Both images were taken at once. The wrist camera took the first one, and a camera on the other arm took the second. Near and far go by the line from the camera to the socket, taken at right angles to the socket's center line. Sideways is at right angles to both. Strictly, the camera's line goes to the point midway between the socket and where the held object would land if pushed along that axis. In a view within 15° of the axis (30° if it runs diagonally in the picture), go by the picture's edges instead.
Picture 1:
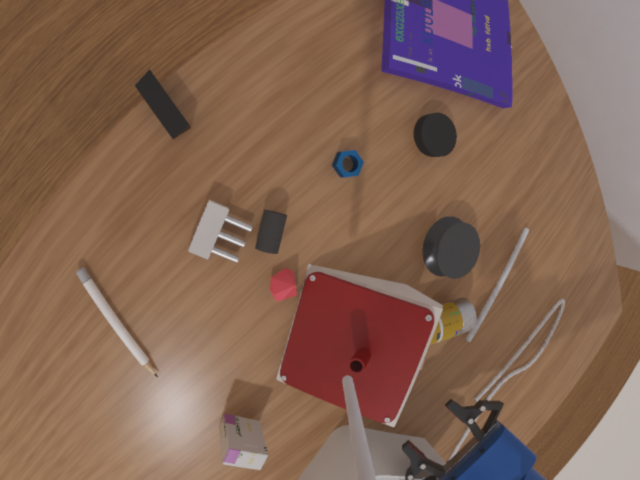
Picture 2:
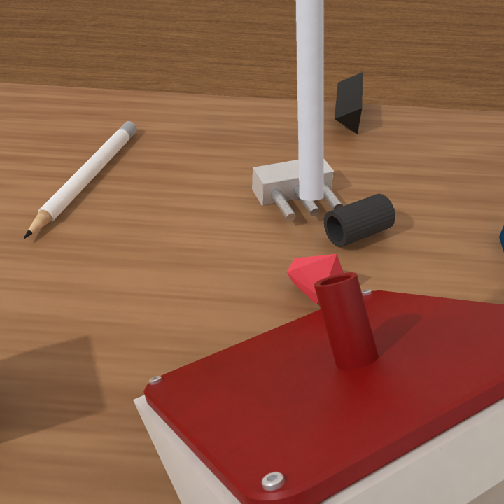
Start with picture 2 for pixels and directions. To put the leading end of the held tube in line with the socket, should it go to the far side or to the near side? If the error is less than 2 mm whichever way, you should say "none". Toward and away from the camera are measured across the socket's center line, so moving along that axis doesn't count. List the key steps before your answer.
Picture 2: leading end at x=311, y=197, socket at x=335, y=279
Picture 1: leading end at x=347, y=380, socket at x=356, y=366
Let g be the gap along the axis, d the offset away from picture 2's camera, and s the offset to the right in picture 2
s ≈ -0.3 mm
In picture 2 it looks 22.5 mm out along the axis: 0.98 g + 0.21 d = 22.5
In picture 1 it looks 0.2 mm across the axis (right is positive): -0.95 d + 0.31 s = 0.2
Solving: g = 23.0 mm, d = -0.3 mm
Answer: none
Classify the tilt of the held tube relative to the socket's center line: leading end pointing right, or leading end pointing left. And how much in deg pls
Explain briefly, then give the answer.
Leading end at x=311, y=197
30 mm back along its center line: x=310, y=78
If it were straight, that would be at x=281, y=84
The difference has a component of 29.3 px right
At about 4.04 px/mm, that's 29.3 / 4.04 = 7.3 mm
Its back end leans asin(7.3 / 30) = 14° that way, so its leading end points left
Answer: left, 14 degrees
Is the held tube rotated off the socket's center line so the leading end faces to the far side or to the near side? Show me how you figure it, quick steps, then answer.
If it were straight, the held tube would be seen about 86° from end-on
It's seen about 74° from end-on
Its back end leans 86 - 74 = 12° to the near side, so its leading end points to the far side
Answer: far side
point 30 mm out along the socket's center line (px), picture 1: x=344, y=383
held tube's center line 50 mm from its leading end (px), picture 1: x=355, y=419
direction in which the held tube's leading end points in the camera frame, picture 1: [0.00, 0.00, 1.00]
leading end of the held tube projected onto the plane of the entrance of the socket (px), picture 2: x=334, y=280
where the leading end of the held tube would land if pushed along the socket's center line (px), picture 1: x=356, y=367
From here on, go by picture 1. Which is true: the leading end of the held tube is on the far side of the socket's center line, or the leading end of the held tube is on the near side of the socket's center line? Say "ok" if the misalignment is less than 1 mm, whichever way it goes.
ok
